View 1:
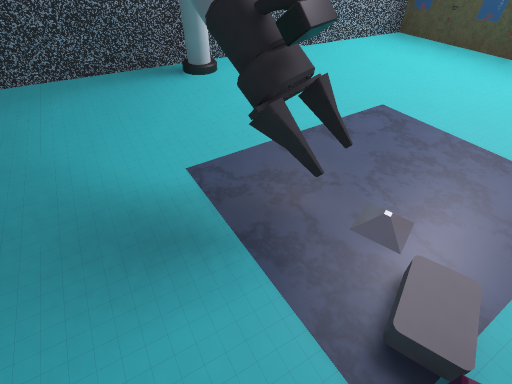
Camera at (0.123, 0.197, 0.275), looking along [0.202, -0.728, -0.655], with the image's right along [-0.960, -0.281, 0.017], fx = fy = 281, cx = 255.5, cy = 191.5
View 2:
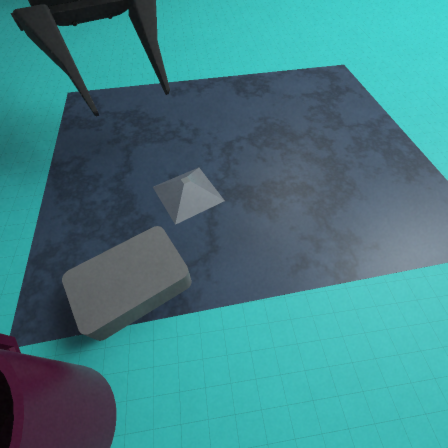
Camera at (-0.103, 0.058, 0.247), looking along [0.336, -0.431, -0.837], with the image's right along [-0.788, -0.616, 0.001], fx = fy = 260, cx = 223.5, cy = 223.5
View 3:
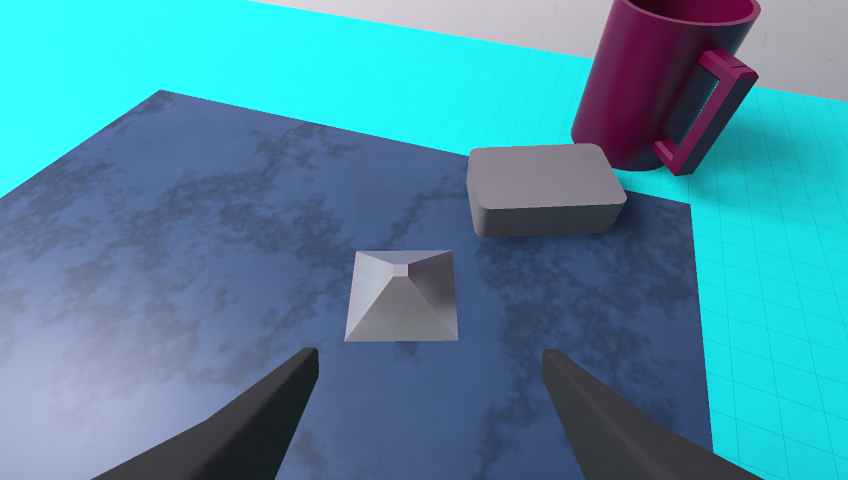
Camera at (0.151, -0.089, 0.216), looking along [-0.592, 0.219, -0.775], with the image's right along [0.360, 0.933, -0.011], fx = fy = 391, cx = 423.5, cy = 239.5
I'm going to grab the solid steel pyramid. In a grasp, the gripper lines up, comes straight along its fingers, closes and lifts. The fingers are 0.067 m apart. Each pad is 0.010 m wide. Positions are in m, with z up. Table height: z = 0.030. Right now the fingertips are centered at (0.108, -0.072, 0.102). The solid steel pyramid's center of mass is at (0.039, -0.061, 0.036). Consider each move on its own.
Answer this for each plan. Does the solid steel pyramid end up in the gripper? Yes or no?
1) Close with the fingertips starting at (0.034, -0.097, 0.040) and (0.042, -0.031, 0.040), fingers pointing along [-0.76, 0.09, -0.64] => No
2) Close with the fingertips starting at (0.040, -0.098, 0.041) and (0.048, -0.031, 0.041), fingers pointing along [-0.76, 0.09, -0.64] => No
